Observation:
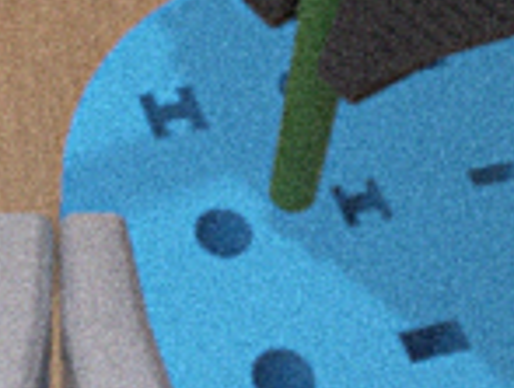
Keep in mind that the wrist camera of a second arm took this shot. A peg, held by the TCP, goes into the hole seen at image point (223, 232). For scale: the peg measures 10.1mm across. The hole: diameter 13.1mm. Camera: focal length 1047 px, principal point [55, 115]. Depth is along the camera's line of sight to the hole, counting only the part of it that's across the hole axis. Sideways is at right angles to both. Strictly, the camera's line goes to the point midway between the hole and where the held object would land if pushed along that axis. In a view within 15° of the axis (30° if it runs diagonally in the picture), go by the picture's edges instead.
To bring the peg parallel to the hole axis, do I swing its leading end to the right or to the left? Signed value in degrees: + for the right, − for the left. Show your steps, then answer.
Leading end at [291, 195]
50 mm back along its center line: [323, 45]
If it were straight, that would be at [348, 35]
The difference has a component of 21.3 px to the left
At about 5.89 px/mm, that's 21.3 / 5.89 = 3.6 mm
Its tail end leans asin(3.6 / 50) = 4° that way, so its leading end points to the right
Answer: -4
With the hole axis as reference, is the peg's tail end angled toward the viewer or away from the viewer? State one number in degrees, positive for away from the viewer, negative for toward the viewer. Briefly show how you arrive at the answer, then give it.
If it were straight, the peg would be seen about 36° from end-on
It's seen about 32° from end-on
Its tail end leans 36 - 32 = 4° toward the viewer, so its leading end points away from the viewer
Answer: -4
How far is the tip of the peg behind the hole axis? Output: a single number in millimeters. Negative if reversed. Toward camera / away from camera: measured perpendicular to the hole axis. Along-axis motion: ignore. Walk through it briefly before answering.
Leading end at [291, 195], hole at [223, 232]
Gap along the axis ≈ 11.9 mm
Pushed straight in, it lands at [281, 225]
Its miss has a component of 24.7 px away from the viewer
Scale that way ≈ 3.76 px/mm
Offset = 24.7 / 3.76 = 6.6 mm
Answer: 6.6
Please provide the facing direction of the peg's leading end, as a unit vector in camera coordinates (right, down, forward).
[0.07, 0.58, 0.81]
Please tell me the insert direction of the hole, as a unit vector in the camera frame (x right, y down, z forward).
[-0.02, 0.62, 0.79]
